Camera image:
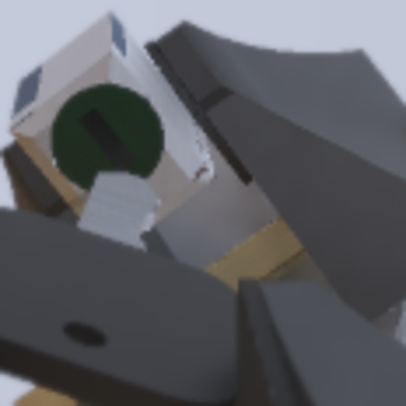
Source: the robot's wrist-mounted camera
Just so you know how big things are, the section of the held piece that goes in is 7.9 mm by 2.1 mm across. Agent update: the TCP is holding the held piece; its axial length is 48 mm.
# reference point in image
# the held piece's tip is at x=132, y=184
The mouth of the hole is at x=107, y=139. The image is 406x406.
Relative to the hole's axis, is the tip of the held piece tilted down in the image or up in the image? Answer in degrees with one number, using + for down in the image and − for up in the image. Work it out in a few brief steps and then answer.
Tip at x=132, y=184
30 mm back along its center line: x=98, y=291
If it were straight, that would be at x=138, y=276
The difference has a component of 16.7 px down in the image
At about 10.27 px/mm, that's 16.7 / 10.27 = 1.6 mm
Its rear end leans asin(1.6 / 30) = 3° that way, so its tip points up in the image
=> -3
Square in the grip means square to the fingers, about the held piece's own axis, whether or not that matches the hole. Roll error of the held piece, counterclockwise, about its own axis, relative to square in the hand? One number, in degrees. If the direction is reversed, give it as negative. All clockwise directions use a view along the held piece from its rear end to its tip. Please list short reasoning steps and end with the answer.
Across its tip, its midline runs from x=122, y=181 to x=142, y=188
Square in the fingers, that would run from x=122, y=184 to x=143, y=185
So it's rolled about 17° clockwise
=> -17
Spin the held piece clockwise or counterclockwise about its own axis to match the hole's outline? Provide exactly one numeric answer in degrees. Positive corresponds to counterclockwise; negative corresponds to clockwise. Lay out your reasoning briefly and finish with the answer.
Across its tip, its midline runs from x=122, y=181 to x=142, y=188
Matched to the hole, that would run from x=126, y=176 to x=139, y=193
So it's rolled about 34° counterclockwise
=> -34
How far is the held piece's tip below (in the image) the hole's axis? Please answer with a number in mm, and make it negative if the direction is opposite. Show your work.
Tip at x=132, y=184, hole at x=107, y=139
Gap along the axis ≈ 17.6 mm
Pushed straight in, it lands at x=130, y=144
Its miss has a component of 4.4 px down in the image
Scale that way ≈ 7.96 px/mm
Offset = 4.4 / 7.96 = 0.6 mm
=> 0.6
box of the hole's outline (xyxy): [77, 107, 136, 172]
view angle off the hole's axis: 15 deg
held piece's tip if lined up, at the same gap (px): x=107, y=179
